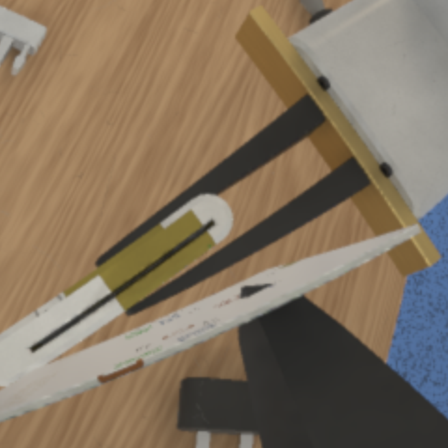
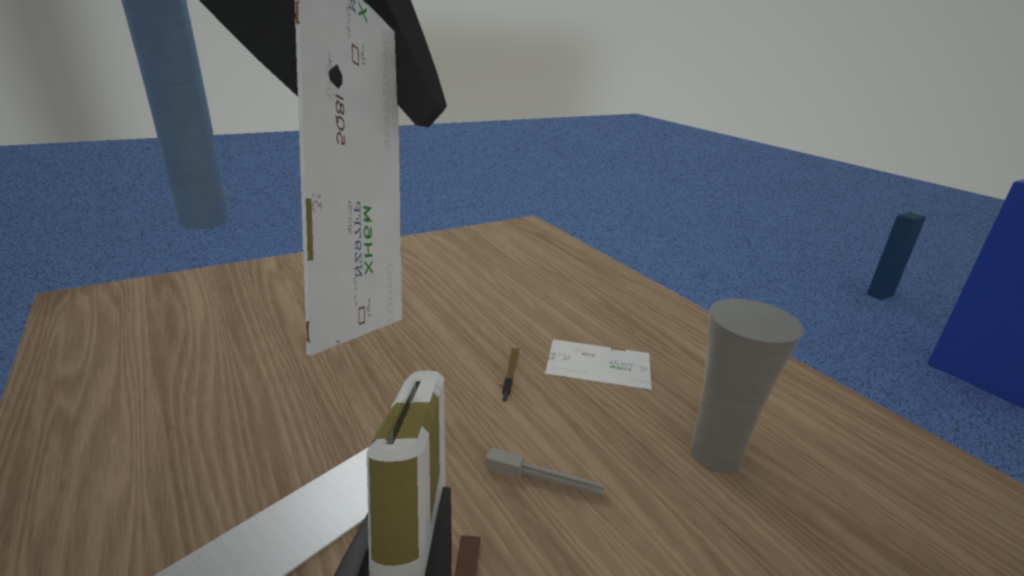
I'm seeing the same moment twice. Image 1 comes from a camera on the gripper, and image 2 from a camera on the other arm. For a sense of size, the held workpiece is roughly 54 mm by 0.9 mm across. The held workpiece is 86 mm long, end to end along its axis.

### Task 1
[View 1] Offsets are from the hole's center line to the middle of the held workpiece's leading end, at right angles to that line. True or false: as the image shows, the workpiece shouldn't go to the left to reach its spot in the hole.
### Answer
False
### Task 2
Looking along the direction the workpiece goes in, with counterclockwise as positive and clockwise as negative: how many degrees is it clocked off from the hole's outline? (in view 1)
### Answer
-12°
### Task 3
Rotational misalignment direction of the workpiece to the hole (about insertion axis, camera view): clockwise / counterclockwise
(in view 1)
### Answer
clockwise
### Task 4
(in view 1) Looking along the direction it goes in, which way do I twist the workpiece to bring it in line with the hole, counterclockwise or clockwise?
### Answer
Twist it 12° counterclockwise.
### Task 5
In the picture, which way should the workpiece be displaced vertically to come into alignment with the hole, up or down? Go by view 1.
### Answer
Up
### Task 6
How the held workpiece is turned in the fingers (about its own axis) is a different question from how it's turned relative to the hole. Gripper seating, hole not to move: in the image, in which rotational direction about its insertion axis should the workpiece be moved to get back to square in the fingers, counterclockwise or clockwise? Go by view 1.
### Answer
Clockwise
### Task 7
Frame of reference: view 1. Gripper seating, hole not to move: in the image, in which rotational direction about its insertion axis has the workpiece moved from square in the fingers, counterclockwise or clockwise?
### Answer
Counterclockwise
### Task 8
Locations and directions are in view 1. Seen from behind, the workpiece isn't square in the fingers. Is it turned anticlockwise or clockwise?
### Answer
anticlockwise
